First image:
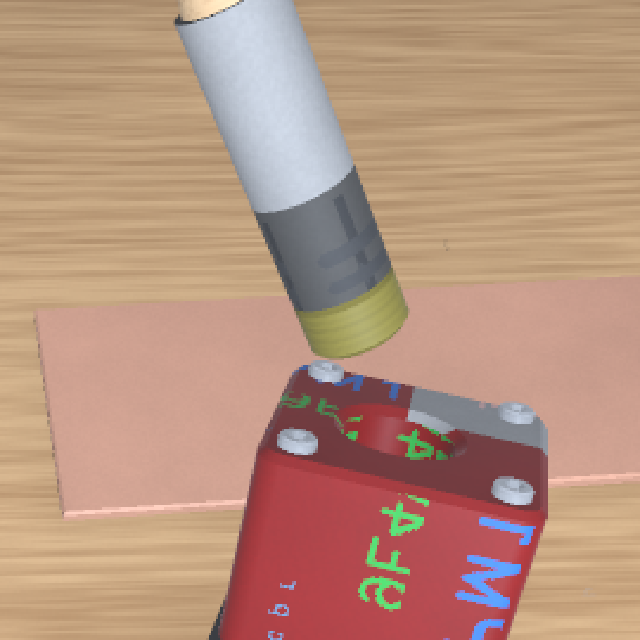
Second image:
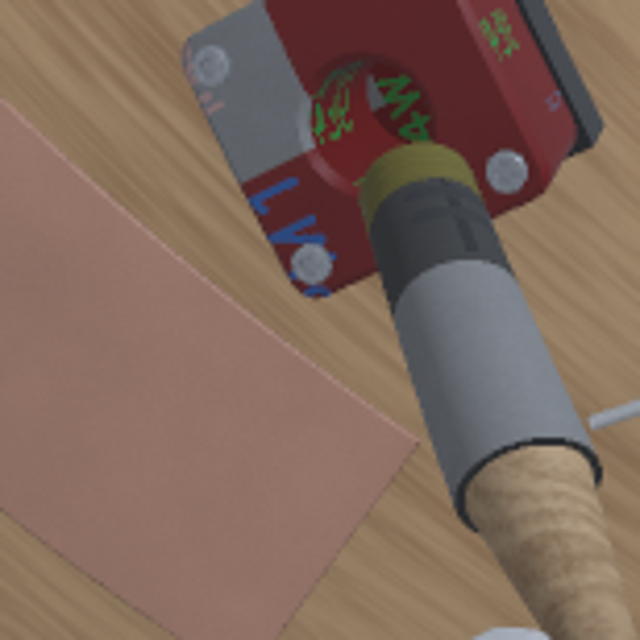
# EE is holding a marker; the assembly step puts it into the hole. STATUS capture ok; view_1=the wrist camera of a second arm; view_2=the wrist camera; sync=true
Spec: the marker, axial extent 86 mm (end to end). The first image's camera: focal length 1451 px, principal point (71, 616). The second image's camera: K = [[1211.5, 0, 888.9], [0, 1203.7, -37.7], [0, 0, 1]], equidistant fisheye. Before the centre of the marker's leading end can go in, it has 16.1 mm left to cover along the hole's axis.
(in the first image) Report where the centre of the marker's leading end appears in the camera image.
(361, 334)
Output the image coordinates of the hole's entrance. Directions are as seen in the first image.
(400, 430)
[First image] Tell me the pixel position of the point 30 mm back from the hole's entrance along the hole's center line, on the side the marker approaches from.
(450, 240)
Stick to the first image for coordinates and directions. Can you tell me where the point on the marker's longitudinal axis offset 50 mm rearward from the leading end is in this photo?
(229, 3)
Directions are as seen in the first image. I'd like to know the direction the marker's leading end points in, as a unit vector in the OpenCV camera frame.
[0.44, 0.76, 0.48]
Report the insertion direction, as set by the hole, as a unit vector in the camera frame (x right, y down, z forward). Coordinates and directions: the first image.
[-0.13, 0.86, 0.50]
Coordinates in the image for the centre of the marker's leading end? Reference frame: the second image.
(415, 187)
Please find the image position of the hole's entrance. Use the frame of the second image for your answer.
(366, 125)
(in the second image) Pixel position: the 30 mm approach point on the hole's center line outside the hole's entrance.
(296, 171)
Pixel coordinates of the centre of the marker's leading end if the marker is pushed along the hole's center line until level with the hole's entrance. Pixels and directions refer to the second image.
(442, 161)
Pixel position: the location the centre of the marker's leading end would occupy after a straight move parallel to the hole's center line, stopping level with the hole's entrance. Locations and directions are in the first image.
(336, 435)
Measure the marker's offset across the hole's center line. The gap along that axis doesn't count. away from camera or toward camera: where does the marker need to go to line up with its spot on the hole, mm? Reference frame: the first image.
away from camera, 7.7 mm
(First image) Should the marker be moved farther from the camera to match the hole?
Yes
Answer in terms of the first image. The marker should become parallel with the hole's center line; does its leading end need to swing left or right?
Left
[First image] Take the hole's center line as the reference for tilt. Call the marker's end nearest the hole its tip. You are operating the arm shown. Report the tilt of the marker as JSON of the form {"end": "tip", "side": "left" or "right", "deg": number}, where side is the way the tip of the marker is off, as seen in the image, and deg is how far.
{"end": "tip", "side": "right", "deg": 31}
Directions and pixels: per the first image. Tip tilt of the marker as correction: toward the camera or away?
As correction, the tip should be tilted 12° toward the camera.
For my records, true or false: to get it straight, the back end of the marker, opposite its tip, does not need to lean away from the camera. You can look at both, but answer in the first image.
False
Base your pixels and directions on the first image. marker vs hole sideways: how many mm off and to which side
9.2 mm, left
